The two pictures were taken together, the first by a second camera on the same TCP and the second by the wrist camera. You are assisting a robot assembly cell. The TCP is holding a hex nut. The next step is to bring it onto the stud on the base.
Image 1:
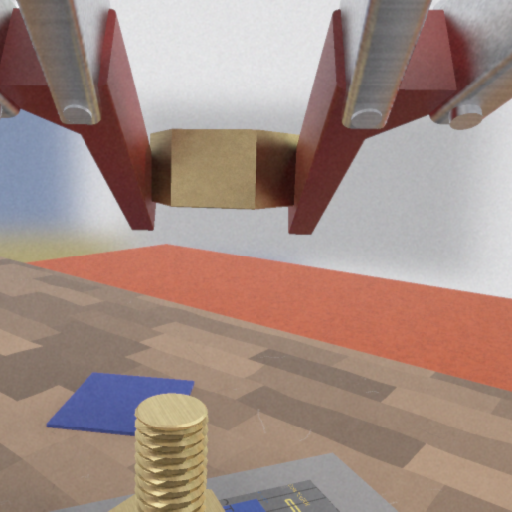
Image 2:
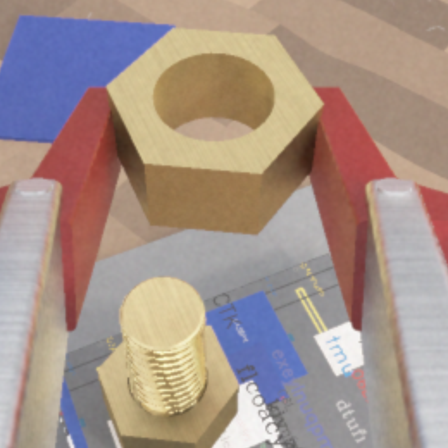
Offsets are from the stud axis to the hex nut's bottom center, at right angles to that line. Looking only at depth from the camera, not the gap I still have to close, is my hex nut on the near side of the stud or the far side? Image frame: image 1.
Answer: It's on the near side.
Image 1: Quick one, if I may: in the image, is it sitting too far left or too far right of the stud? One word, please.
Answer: right
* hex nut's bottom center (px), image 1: (221, 203)
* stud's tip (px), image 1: (171, 408)
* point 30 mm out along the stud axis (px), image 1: (173, 299)
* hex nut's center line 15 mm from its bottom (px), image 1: (222, 142)
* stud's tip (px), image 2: (162, 311)
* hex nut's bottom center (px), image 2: (213, 159)
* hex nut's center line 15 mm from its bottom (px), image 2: (213, 103)
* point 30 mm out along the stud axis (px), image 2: (156, 236)
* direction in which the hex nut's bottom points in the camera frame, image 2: [0.00, 0.68, 0.73]
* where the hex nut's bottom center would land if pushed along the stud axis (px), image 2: (213, 313)
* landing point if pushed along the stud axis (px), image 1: (215, 411)
